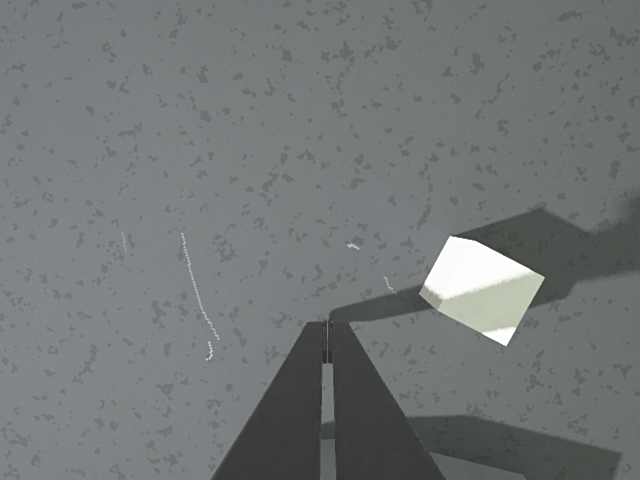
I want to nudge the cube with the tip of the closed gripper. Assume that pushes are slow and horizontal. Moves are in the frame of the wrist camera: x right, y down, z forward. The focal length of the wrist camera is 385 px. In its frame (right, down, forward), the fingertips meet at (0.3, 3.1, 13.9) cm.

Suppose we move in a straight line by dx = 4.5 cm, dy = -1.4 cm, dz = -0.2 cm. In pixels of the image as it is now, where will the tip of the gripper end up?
(453, 287)

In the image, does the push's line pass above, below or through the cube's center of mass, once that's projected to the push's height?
Through it

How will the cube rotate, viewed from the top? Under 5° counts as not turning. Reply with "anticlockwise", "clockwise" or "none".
none
